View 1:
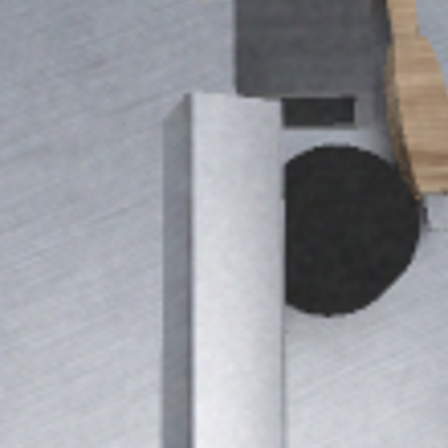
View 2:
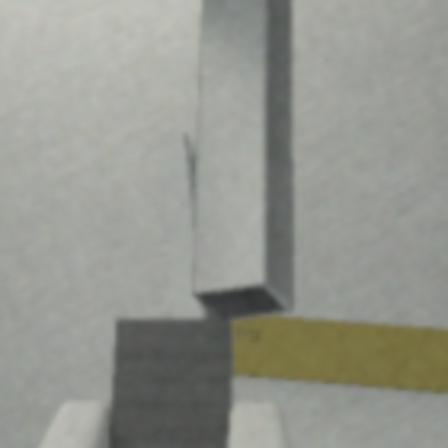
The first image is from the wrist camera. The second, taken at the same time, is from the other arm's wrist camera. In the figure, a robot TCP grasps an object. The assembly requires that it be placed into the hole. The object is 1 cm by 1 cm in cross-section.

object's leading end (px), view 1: (222, 111)
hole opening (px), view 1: (305, 112)
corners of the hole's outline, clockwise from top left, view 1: (253, 98), (355, 96), (354, 124), (258, 127)
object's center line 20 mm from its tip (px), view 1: (223, 302)
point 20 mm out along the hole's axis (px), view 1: (309, 297)
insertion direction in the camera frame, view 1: [-0.02, -0.97, 0.26]
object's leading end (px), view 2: (243, 303)
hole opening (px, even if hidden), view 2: (176, 341)
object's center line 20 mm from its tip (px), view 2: (245, 158)
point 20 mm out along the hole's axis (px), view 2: (182, 201)
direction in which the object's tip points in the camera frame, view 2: [-0.01, 0.87, -0.50]
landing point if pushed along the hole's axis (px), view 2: (243, 317)
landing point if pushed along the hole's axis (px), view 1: (221, 93)

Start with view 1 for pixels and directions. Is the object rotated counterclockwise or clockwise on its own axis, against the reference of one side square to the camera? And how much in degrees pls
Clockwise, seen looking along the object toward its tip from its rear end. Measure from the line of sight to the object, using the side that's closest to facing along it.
18° clockwise

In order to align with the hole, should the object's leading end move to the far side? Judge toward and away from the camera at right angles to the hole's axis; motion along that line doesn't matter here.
yes

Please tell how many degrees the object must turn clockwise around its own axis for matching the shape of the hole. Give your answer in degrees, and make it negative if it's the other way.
-21

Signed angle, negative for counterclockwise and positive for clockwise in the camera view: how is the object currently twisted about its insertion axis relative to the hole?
21°

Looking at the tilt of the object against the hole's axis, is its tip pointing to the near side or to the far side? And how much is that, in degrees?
2° to the far side

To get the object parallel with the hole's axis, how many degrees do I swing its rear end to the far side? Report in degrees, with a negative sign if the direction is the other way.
2

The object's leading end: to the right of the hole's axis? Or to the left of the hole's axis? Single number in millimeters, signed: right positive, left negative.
-9

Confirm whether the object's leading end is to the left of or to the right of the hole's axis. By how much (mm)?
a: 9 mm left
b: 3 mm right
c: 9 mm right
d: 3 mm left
a
